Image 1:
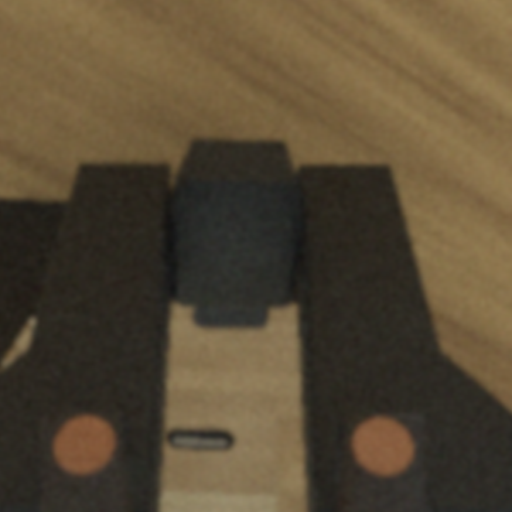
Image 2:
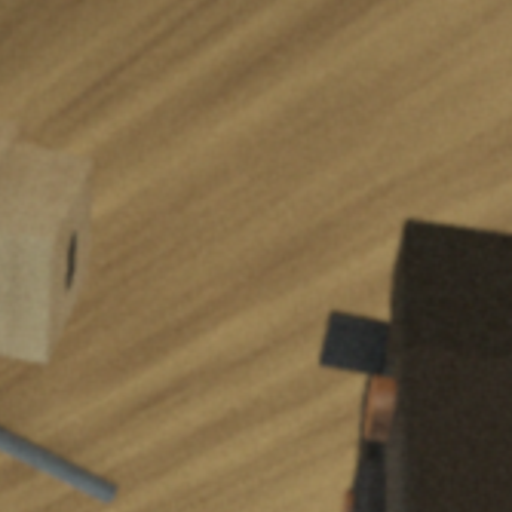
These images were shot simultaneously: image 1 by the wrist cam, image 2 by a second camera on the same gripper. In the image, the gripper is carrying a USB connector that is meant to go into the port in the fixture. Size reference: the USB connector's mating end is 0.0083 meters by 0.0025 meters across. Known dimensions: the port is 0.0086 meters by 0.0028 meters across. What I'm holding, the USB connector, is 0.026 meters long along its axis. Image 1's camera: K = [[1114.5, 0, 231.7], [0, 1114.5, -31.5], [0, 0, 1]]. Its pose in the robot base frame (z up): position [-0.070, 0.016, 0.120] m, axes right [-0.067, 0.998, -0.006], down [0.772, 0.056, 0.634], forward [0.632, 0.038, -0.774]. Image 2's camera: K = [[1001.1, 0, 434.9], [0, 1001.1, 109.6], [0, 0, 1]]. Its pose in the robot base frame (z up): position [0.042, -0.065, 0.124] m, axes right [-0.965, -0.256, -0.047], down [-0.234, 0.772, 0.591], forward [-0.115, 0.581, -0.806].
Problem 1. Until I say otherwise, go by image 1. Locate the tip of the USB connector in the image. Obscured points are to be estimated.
(230, 320)
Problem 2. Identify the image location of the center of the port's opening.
(200, 439)
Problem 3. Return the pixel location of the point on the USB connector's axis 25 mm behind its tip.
(238, 167)
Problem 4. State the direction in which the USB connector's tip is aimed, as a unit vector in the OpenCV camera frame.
[-0.03, 0.77, 0.63]
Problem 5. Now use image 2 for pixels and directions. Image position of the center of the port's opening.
(71, 261)
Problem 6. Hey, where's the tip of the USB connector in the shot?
(323, 337)
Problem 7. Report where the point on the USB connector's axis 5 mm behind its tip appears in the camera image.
(367, 346)
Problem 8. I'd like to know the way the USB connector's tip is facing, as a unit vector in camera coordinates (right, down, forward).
[-0.97, -0.21, -0.09]
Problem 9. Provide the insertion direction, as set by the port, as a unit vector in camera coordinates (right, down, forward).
[-0.97, -0.23, -0.11]
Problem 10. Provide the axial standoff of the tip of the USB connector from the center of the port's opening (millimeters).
28.4 mm
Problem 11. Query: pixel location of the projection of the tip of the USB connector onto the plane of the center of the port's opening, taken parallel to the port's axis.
(65, 283)
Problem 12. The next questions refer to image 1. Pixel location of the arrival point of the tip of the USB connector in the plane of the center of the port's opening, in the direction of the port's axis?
(215, 451)
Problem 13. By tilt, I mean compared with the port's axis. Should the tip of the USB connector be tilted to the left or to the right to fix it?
The tip should be tilted to the left.
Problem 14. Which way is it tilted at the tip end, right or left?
right
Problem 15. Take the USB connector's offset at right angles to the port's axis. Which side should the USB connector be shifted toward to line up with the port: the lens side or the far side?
the far side
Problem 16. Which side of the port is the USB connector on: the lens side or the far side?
the lens side
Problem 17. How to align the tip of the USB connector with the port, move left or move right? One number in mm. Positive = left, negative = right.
1.9
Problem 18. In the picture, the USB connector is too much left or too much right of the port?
Too much right
